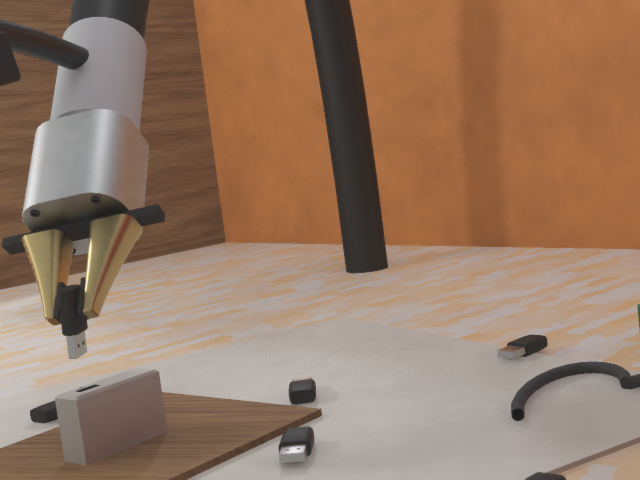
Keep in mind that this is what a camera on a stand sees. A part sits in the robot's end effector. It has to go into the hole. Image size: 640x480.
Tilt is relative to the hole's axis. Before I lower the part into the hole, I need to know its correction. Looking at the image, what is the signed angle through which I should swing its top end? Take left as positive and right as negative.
2°
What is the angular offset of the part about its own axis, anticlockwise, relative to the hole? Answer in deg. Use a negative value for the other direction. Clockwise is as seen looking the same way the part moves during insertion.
26
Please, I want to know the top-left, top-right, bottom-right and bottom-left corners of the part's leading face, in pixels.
(68, 359), (79, 352), (87, 352), (77, 359)
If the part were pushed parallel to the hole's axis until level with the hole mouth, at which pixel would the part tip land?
(83, 389)
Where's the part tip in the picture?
(78, 355)
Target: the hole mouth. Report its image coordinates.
(87, 388)
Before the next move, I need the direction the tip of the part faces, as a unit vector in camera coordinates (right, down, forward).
[0.08, 0.98, 0.16]
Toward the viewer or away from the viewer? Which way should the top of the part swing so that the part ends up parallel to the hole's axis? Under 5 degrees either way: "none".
none
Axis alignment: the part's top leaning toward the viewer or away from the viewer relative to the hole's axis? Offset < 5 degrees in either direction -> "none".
none
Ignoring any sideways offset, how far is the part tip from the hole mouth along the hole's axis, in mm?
17 mm
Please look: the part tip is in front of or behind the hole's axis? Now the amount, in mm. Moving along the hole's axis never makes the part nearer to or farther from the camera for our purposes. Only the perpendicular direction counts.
Hard to tell from this view: somewhere between 9 mm in front and 1 mm behind. I'd look again from closer, or from another side.
